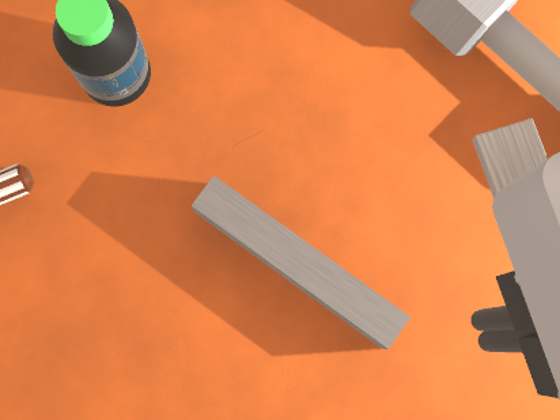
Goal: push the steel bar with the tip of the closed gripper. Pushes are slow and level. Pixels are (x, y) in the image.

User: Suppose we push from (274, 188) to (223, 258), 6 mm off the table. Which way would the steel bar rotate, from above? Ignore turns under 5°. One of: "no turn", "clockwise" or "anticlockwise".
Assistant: anticlockwise
